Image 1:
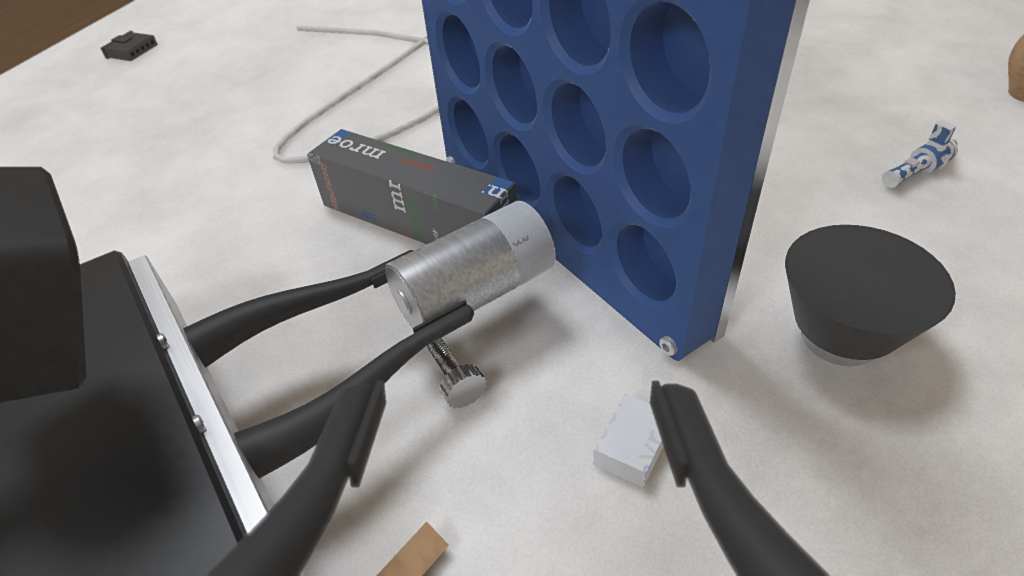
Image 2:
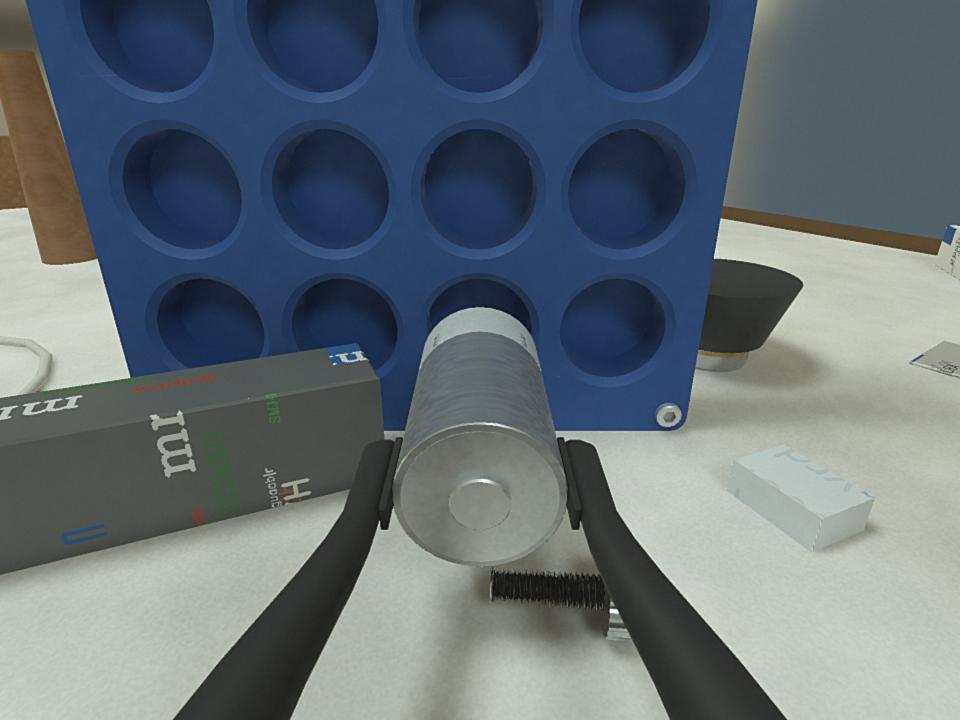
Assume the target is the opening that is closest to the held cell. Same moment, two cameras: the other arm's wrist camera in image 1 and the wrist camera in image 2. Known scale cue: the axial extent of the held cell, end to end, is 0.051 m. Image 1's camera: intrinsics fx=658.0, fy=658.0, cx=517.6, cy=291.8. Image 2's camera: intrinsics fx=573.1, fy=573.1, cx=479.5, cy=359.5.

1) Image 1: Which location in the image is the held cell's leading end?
(532, 235)
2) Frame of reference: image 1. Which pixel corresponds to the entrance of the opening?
(572, 214)
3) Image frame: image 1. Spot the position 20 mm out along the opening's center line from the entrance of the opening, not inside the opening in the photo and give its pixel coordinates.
(526, 237)
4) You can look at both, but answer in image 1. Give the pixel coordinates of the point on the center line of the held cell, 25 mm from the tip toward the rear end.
(471, 267)
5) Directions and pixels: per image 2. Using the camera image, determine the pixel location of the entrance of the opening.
(478, 332)
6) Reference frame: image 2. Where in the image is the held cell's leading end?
(479, 361)
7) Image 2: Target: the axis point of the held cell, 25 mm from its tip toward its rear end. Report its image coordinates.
(479, 416)
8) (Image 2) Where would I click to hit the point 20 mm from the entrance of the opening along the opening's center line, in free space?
(478, 365)
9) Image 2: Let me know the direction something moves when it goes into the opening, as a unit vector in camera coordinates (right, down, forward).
[0.00, -0.41, 0.91]
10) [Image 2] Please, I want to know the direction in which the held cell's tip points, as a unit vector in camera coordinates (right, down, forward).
[0.00, -0.41, 0.91]
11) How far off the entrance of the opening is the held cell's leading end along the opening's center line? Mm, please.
17.7 mm
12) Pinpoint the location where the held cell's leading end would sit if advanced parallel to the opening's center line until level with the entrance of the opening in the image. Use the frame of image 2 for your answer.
(479, 332)
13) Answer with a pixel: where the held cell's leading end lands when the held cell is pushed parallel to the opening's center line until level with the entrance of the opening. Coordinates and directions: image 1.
(573, 214)
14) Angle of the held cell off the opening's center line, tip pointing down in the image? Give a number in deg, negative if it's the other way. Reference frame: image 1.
0
